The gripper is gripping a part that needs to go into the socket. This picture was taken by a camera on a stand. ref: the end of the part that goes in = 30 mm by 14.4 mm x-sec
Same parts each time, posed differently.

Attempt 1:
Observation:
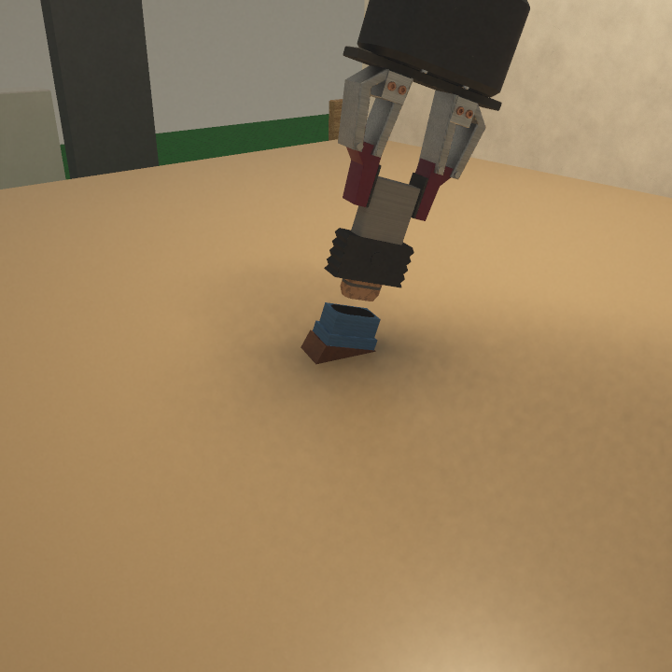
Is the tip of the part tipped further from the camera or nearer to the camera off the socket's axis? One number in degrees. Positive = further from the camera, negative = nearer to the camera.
0.0
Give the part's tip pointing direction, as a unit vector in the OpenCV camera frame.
[-0.29, 0.90, 0.32]

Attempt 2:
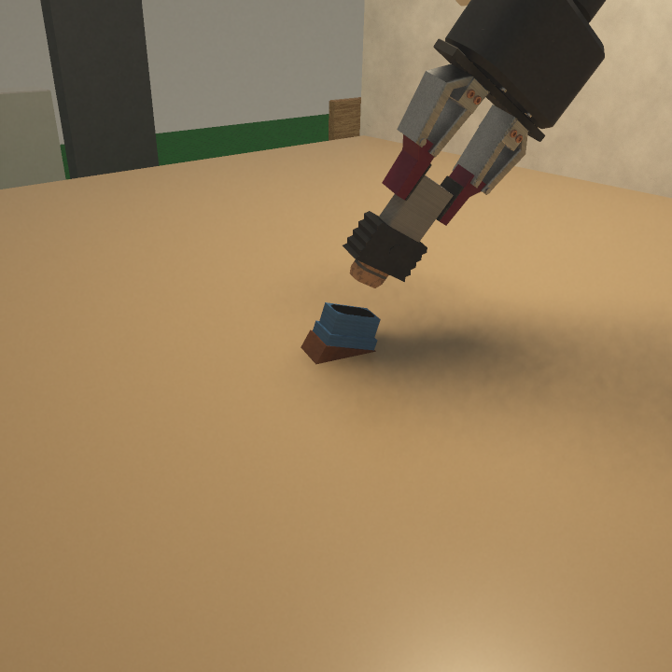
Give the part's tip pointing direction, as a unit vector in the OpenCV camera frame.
[-0.56, 0.78, 0.29]

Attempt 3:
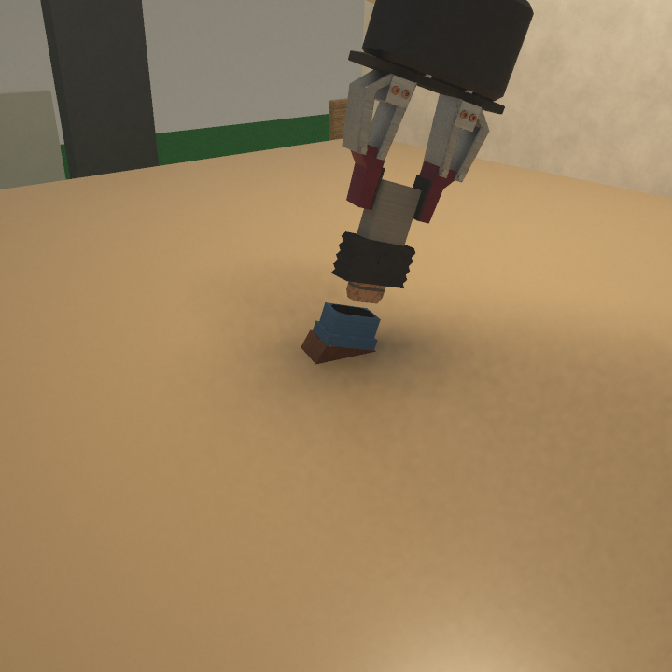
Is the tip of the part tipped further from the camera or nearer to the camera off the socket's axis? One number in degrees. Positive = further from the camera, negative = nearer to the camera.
-3.4
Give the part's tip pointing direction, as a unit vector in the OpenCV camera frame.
[-0.27, 0.93, 0.26]

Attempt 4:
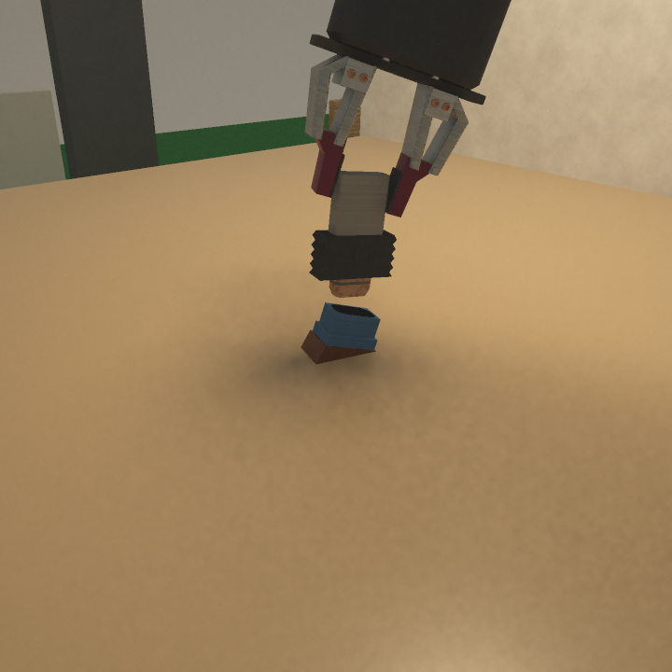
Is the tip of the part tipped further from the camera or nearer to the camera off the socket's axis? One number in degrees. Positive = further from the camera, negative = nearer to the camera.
4.4
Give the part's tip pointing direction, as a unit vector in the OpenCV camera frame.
[-0.10, 0.92, 0.38]

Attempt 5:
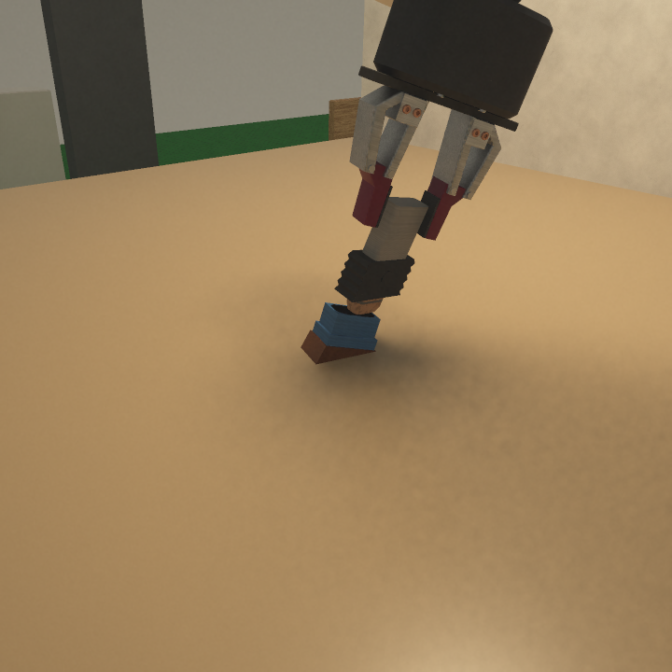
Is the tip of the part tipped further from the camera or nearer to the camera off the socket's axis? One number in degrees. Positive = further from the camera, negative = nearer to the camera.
8.3
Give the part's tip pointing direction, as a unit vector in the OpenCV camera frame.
[-0.35, 0.82, 0.45]

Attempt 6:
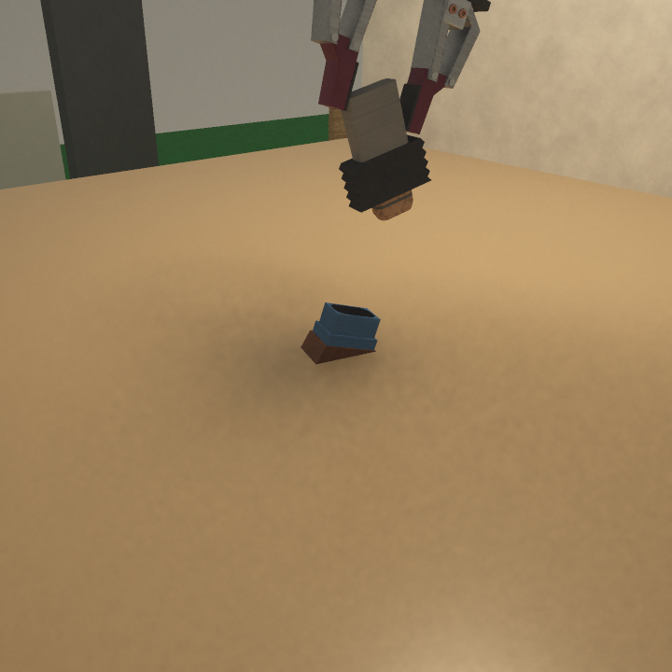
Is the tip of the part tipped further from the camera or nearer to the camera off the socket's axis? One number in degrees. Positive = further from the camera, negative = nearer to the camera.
19.1
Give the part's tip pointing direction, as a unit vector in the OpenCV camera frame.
[0.25, 0.81, 0.53]
